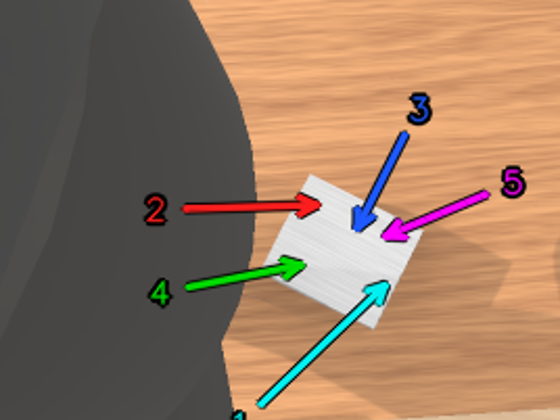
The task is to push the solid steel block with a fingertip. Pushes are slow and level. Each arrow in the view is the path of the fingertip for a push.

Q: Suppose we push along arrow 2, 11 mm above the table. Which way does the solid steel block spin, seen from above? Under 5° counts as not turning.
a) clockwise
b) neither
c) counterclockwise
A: a
